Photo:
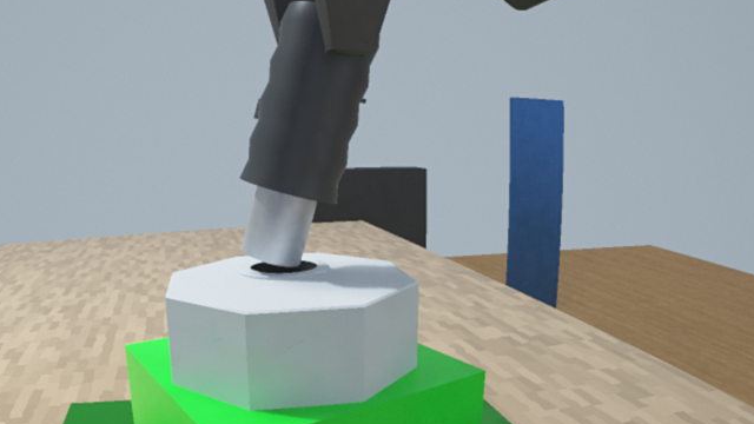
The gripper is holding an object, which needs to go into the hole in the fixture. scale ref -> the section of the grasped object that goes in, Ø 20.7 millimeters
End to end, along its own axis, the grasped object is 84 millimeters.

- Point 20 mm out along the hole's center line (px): (282, 209)
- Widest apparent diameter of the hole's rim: 67 px
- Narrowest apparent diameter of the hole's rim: 14 px
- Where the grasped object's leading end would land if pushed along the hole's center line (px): (270, 269)
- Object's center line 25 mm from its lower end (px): (289, 186)
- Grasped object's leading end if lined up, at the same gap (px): (283, 254)
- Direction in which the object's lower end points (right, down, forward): [-0.25, 0.94, 0.23]
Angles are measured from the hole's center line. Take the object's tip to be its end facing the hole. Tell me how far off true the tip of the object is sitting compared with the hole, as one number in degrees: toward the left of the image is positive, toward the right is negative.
16°
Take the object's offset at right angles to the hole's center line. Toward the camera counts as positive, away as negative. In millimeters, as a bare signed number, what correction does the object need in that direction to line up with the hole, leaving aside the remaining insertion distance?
-5.2
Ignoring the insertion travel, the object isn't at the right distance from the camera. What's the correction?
Move it farther from the camera.
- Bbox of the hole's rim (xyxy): [250, 259, 317, 273]
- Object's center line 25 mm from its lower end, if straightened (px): (268, 183)
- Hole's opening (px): (283, 266)
